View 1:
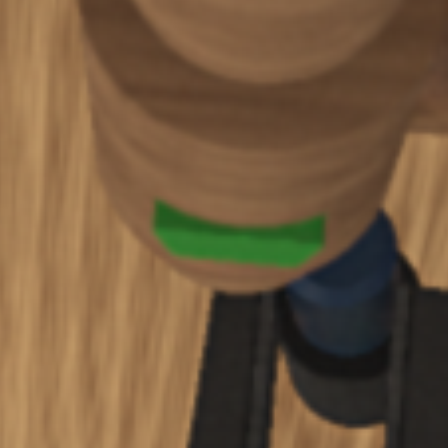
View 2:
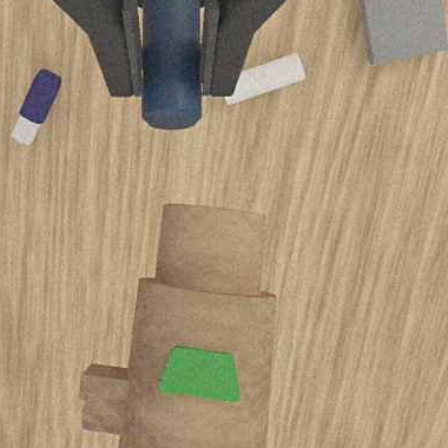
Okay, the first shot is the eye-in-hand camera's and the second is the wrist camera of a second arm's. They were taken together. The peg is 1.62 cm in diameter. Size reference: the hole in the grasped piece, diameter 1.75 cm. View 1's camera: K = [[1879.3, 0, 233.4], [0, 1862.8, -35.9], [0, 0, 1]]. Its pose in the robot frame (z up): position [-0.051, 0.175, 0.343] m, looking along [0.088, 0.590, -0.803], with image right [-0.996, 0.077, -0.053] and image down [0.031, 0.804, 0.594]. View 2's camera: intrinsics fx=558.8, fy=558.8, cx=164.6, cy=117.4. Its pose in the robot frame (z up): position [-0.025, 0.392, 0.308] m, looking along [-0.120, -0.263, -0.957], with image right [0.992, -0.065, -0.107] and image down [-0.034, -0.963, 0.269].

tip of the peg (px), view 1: (336, 243)
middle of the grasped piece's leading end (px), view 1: (240, 188)
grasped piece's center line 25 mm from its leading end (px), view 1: (248, 117)
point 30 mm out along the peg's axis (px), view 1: (325, 179)
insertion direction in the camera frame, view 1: [0.09, 0.39, 0.92]
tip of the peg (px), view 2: (171, 124)
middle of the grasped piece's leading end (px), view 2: (214, 210)
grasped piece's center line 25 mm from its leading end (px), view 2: (204, 312)
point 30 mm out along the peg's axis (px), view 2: (172, 240)
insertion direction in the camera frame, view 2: [0.00, -0.96, 0.26]
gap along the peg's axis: 23 mm
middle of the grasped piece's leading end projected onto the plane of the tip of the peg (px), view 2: (212, 124)
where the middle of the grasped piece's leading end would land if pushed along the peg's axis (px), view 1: (255, 235)

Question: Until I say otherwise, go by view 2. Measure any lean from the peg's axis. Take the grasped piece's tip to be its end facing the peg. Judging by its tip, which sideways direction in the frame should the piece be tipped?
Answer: Left

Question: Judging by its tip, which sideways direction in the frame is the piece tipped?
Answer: Right

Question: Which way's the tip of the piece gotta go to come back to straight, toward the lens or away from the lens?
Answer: Away

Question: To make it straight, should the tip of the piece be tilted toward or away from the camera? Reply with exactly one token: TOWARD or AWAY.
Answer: AWAY
